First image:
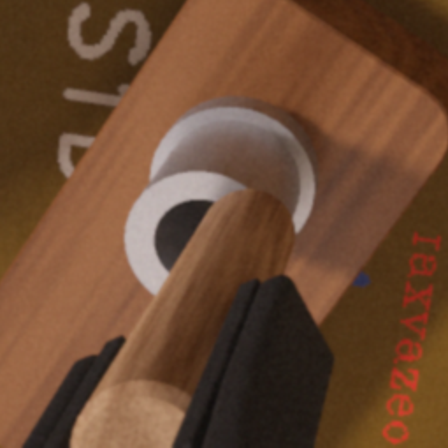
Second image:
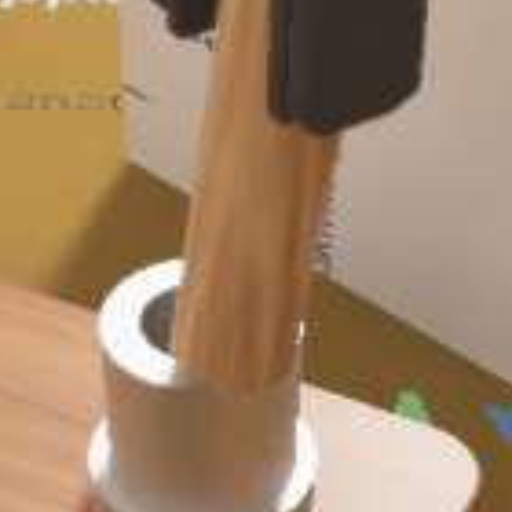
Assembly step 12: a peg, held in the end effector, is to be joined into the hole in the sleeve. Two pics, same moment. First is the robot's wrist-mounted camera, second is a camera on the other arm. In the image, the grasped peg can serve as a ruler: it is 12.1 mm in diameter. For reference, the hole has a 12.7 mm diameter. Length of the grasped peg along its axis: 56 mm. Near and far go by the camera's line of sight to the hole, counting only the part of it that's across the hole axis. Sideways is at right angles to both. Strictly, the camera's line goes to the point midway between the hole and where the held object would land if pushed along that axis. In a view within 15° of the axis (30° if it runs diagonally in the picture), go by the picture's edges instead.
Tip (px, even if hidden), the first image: (250, 231)
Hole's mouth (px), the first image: (201, 243)
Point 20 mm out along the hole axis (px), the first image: (159, 323)
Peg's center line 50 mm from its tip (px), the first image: (157, 420)
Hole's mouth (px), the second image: (201, 321)
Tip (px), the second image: (231, 356)
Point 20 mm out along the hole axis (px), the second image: (199, 154)
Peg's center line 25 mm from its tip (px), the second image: (269, 146)
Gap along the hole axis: 0.8 mm
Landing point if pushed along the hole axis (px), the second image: (231, 363)
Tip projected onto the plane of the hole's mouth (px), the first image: (251, 228)
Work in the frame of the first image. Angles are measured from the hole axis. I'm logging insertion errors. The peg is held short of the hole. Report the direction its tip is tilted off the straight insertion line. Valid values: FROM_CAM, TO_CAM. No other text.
FROM_CAM
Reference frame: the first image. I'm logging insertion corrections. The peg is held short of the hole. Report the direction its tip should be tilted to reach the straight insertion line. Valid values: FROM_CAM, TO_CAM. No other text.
TO_CAM
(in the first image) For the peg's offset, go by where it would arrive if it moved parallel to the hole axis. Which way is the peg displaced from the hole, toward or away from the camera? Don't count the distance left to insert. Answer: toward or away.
toward
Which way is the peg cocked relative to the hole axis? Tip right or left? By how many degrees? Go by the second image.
Left, 7°
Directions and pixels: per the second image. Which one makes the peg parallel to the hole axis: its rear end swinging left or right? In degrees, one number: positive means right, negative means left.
-7
